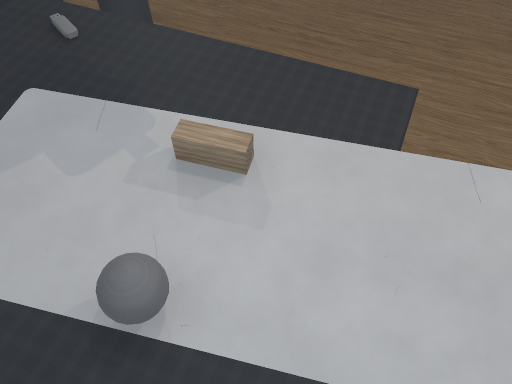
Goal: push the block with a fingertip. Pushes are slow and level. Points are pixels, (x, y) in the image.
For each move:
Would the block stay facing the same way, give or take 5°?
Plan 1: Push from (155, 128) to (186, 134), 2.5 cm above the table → Yes.
